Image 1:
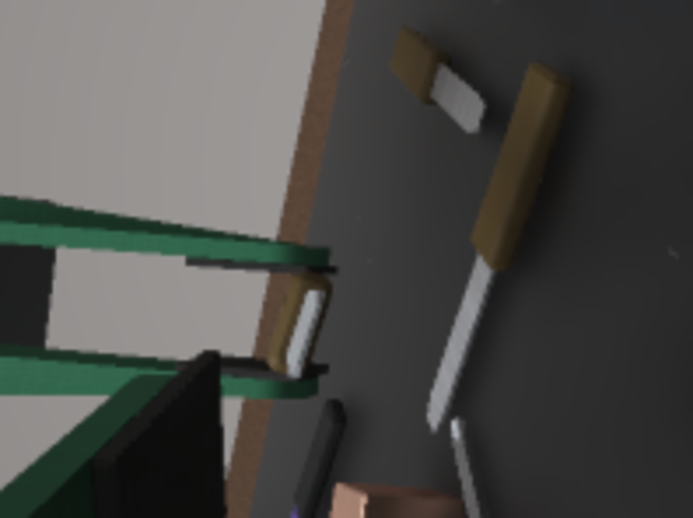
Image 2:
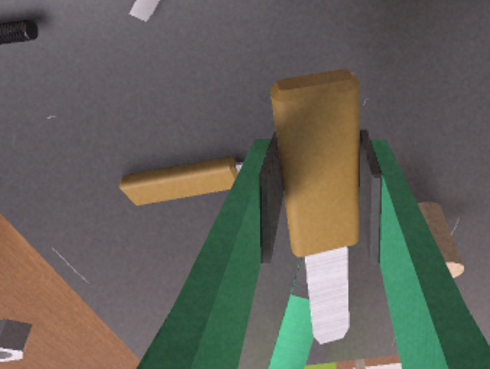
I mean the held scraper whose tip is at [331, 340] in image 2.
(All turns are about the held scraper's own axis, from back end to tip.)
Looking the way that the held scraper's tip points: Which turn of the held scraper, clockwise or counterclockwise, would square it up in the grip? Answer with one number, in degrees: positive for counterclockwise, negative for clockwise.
-13
